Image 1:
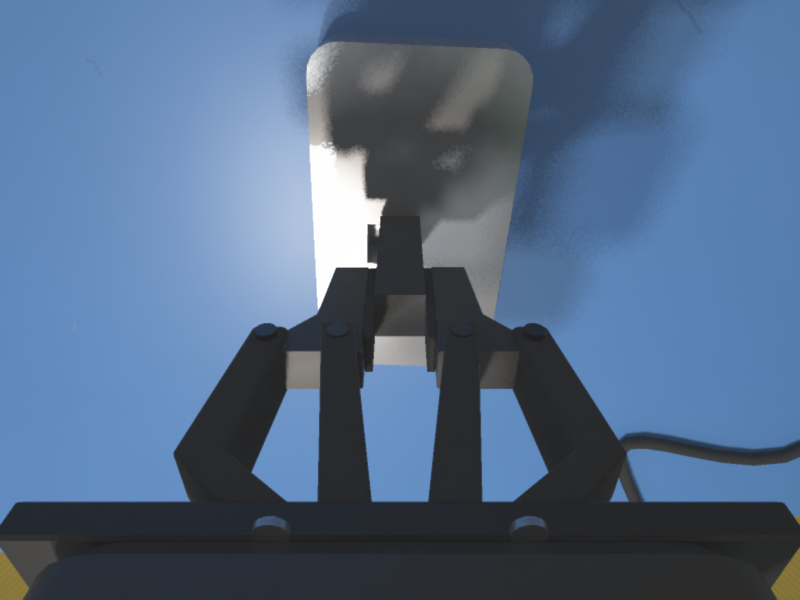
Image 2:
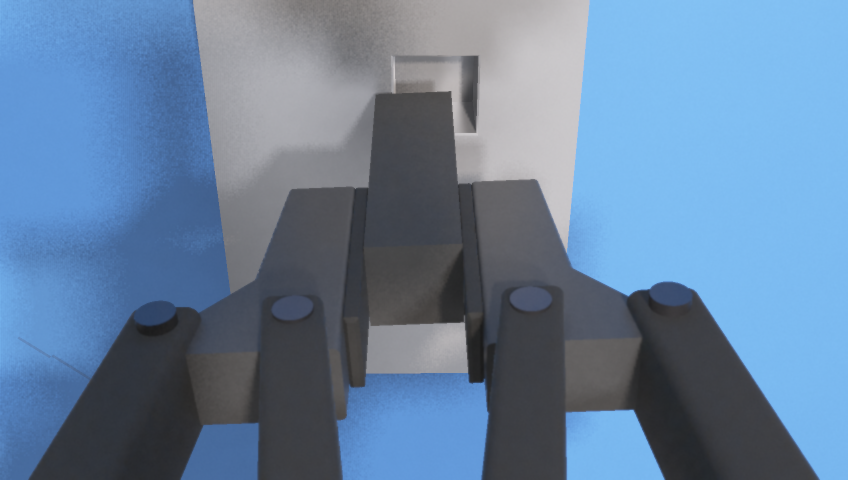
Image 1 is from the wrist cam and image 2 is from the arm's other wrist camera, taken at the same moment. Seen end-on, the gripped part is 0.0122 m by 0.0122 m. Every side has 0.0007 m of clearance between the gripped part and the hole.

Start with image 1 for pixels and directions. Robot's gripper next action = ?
Turn the gripped part 2.3 degrees clockwise, as seen from its rear end. Shift the gripped part 3.4 mm left and 4.7 mm away from the camera. Then slide it straight in.
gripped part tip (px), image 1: (399, 233)
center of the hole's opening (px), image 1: (388, 244)
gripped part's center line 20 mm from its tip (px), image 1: (399, 265)
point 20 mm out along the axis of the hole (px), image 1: (387, 276)
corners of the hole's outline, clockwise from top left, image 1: (367, 224), (411, 226), (409, 264), (367, 262)
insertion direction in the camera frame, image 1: [0.00, -0.54, 0.84]
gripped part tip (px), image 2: (415, 126)
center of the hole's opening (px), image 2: (435, 96)
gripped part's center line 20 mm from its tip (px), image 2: (415, 187)
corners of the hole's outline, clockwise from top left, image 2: (393, 57), (478, 56), (476, 133), (394, 134)
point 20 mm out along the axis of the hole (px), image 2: (437, 153)
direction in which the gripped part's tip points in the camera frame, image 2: [0.00, -0.54, 0.84]
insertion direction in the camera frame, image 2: [0.00, -0.54, 0.84]
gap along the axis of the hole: 1.5 mm
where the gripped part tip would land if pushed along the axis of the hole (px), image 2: (415, 122)
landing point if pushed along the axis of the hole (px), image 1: (399, 231)
